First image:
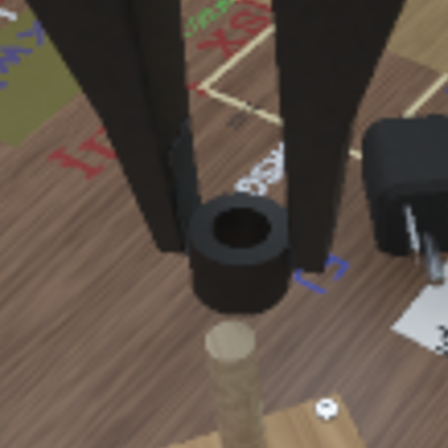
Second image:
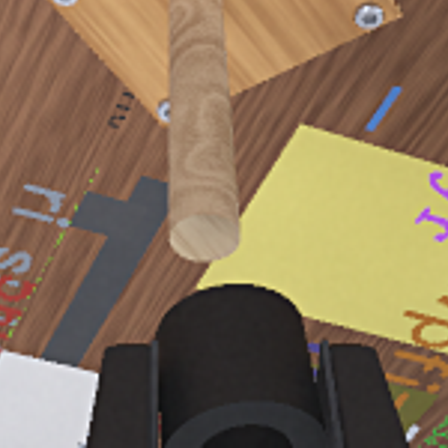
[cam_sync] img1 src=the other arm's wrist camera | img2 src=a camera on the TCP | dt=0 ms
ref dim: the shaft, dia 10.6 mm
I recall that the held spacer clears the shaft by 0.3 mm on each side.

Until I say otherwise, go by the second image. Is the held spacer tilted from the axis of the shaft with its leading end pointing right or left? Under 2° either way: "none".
Left
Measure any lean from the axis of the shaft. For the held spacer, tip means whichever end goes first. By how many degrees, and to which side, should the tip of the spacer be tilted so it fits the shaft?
4° to the right
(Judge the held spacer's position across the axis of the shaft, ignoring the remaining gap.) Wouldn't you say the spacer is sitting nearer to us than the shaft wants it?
Yes
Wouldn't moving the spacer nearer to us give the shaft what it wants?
No
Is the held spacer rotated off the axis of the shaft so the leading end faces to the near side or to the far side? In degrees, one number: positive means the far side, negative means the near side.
2
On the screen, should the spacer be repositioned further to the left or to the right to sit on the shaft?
It should be repositioned further to the left.
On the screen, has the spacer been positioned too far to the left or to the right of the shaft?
It has been positioned too far to the right.
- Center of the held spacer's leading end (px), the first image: [240, 279]
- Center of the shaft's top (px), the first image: [230, 340]
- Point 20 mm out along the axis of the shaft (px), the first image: [222, 277]
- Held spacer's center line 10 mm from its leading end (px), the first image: [240, 245]
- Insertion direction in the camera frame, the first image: [0.01, 0.50, 0.86]
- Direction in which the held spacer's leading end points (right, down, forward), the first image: [-0.06, 0.52, 0.85]
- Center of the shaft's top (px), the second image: [205, 238]
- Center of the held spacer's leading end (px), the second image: [229, 332]
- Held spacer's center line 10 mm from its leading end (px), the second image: [239, 412]
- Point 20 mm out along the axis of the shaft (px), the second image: [210, 378]
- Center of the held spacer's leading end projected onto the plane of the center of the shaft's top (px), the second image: [222, 223]
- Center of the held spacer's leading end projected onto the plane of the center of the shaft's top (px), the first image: [246, 330]
